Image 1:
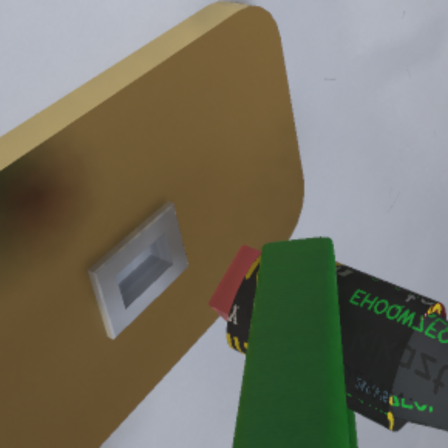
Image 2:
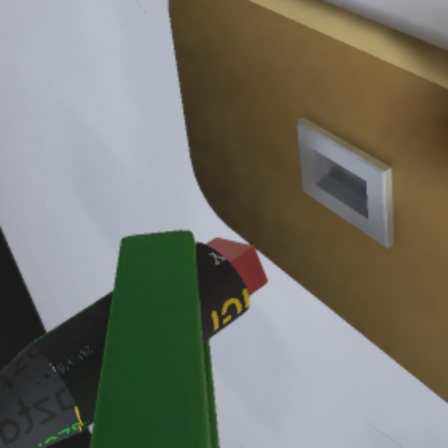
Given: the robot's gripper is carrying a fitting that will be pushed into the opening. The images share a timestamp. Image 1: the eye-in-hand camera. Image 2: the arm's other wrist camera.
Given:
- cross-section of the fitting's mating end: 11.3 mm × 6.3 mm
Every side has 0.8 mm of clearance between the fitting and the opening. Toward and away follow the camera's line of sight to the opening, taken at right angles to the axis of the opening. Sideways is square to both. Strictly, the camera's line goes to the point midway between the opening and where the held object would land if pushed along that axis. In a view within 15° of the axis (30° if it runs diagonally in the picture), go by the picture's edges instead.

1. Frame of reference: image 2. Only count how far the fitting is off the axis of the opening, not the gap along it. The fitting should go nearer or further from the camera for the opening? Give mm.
Nearer, 4.4 mm.
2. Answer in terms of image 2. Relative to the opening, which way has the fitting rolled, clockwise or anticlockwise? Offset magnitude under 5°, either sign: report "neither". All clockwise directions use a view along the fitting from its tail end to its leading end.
anticlockwise
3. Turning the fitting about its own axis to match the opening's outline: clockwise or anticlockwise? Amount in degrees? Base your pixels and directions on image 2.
24° clockwise
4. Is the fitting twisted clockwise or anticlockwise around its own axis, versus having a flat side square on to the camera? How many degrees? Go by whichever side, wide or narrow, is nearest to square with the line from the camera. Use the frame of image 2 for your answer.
24° clockwise
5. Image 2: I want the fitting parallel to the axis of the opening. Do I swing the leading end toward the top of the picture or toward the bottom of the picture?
down
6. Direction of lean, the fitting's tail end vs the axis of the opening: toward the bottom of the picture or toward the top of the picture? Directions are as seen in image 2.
down
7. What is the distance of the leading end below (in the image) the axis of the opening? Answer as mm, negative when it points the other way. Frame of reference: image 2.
2.0
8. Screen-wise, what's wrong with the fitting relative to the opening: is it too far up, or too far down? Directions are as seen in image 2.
It's too far down on the screen.
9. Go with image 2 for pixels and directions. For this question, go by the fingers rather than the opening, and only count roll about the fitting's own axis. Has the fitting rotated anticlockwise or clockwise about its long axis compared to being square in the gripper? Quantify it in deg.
24° anticlockwise
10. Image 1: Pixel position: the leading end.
(232, 281)
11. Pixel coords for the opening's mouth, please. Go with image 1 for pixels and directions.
(145, 269)
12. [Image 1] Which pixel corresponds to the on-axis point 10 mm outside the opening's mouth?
(185, 287)
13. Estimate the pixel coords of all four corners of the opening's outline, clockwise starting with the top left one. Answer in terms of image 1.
(115, 275), (165, 231), (173, 264), (125, 309)
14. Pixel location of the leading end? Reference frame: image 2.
(242, 258)
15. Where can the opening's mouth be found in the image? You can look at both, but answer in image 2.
(339, 183)
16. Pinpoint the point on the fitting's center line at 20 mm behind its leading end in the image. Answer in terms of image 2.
(143, 325)
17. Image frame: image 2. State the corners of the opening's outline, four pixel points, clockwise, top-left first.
(312, 148), (366, 181), (368, 219), (314, 184)
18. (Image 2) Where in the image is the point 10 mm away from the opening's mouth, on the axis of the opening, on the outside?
(296, 209)
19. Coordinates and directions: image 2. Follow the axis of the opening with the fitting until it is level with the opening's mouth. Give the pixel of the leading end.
(334, 200)
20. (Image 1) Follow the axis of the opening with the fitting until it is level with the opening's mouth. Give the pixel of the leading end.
(146, 245)
